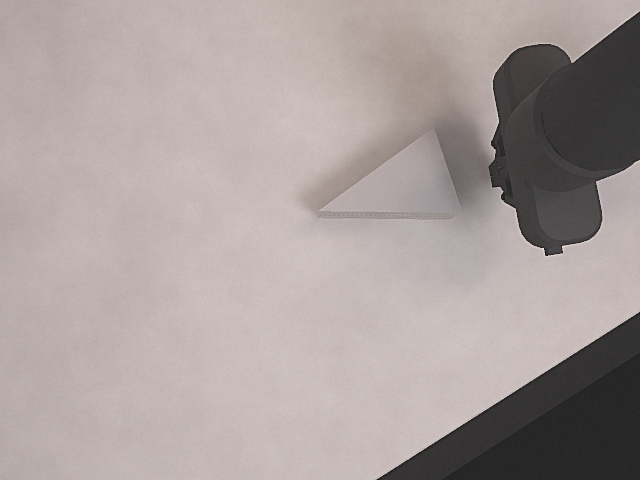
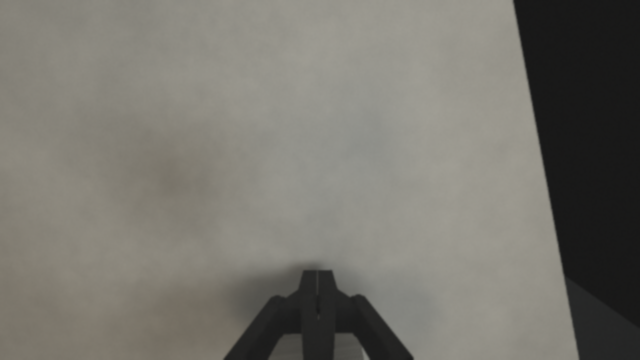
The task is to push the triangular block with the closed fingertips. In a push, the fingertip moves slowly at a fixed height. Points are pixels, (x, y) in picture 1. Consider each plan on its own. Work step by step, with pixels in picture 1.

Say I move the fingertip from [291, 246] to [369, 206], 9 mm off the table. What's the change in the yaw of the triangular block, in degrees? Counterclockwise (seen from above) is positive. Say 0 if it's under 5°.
Center of mass: [400, 188]
The line of the push goes through the center of mass.
The fingertip meets that side 62° from head-on, so it slides along it, and the force ends up left of the center of mass.
That turns it clockwise.
Answer: -10

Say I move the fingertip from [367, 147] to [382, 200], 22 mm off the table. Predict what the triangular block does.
Center of mass: [400, 188]
Looking along the push, its line passes 16 mm right of the center of mass.
Pushing on the right turns it counterclockwise.
Answer: It slides, and turns counterclockwise by about 40° (seen from above).

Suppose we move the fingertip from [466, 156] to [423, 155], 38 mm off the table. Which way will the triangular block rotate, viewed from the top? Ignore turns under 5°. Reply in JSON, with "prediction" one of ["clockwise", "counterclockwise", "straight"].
Center of mass: [400, 188]
Looking along the push, its line passes 22 mm right of the center of mass.
Pushing on the right turns it counterclockwise.
Answer: {"prediction": "counterclockwise"}

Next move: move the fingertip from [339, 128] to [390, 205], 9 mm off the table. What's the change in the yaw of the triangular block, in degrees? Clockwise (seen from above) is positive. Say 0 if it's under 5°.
Center of mass: [400, 188]
Looking along the push, its line passes 12 mm right of the center of mass.
Pushing on the right turns it counterclockwise.
Answer: -57

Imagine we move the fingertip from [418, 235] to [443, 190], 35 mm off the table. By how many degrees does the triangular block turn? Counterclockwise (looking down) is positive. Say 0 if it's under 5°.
Center of mass: [400, 188]
Looking along the push, its line passes 28 mm right of the center of mass.
Pushing on the right turns it counterclockwise.
Answer: 32
